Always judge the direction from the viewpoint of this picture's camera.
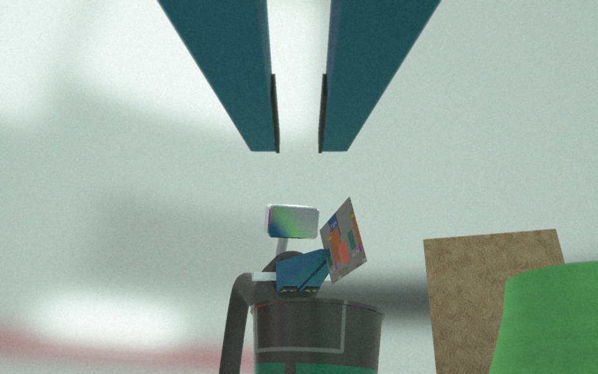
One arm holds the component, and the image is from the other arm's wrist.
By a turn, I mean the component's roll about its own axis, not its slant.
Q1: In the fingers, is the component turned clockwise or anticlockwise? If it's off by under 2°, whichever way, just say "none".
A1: Anticlockwise
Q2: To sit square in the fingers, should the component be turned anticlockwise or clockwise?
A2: Clockwise
